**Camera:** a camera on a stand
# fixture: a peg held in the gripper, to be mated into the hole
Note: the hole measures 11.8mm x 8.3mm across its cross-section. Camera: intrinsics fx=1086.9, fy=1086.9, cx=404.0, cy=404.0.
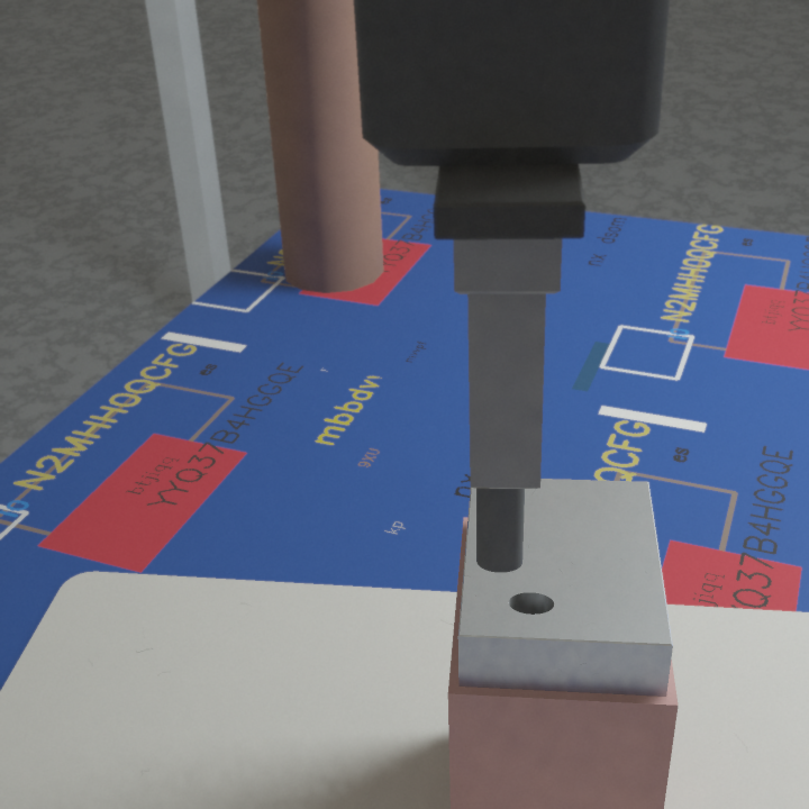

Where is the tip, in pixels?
(499, 561)

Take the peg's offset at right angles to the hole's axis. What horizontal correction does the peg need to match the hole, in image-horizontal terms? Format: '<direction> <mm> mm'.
right 8.3 mm

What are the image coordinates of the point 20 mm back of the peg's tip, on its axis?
(500, 499)

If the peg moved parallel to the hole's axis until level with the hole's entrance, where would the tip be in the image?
(498, 622)

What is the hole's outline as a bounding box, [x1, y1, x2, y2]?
[508, 592, 554, 614]

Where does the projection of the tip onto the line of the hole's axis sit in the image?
(533, 543)

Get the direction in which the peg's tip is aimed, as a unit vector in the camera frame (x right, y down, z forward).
[0.04, 0.82, 0.58]

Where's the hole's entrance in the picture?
(531, 603)

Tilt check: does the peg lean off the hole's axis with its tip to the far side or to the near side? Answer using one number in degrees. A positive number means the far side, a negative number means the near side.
3

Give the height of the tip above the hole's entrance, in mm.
20.2 mm

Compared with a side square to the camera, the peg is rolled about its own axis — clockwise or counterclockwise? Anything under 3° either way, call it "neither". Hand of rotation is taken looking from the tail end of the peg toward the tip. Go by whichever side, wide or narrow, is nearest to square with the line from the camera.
neither

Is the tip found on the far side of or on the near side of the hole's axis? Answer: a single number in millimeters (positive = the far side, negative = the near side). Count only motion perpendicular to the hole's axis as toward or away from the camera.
-7.5
